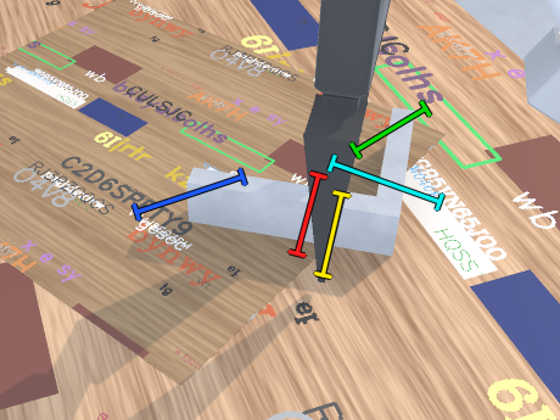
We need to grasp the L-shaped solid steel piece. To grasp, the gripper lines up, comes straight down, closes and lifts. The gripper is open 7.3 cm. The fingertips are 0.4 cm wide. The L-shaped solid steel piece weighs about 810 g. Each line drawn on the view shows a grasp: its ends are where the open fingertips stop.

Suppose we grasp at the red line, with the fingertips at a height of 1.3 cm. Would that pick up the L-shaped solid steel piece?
Yes.
